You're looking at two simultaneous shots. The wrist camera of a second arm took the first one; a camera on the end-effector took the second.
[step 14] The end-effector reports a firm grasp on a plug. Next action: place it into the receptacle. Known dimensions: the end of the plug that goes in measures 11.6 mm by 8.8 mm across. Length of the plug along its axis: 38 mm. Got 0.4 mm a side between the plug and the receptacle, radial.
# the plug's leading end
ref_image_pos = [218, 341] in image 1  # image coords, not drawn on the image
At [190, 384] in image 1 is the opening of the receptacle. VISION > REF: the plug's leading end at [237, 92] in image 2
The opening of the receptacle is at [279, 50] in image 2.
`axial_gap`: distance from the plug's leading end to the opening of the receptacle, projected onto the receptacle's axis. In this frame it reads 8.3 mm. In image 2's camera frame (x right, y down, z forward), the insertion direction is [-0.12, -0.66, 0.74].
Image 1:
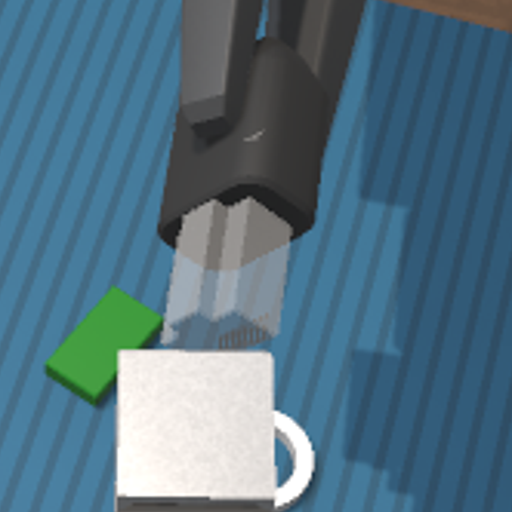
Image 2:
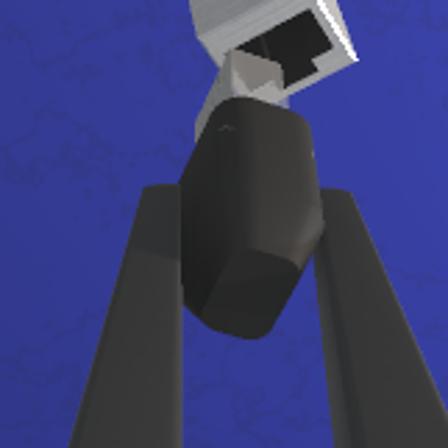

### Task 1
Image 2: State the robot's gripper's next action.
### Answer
Swing the plug's tail end 5.3° right and 6.8° away from the camera, pivoting on its tip. Twist it 39.0° clockwise, as seen from its tail end. Move the plug 6.4 mm right and 1.8 mm away from the camera. Then guide it straight in.
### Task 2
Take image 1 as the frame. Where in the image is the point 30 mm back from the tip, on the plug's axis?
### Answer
[249, 125]
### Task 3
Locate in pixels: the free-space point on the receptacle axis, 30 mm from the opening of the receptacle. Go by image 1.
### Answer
[188, 142]
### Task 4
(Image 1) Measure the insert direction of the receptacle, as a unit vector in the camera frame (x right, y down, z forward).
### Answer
[-0.02, 0.93, -0.36]
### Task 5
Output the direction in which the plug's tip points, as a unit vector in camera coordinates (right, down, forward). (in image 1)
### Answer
[-0.15, 0.90, -0.41]
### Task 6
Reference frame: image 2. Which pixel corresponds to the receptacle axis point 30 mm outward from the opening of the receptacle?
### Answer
[325, 208]
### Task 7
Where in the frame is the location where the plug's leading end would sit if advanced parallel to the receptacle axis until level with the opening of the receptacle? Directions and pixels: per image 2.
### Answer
[227, 53]
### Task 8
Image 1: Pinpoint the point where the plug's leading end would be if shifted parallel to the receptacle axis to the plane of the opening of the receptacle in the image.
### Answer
[219, 409]
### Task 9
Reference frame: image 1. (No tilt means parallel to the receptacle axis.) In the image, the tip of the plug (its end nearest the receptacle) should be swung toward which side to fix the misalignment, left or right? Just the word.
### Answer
right
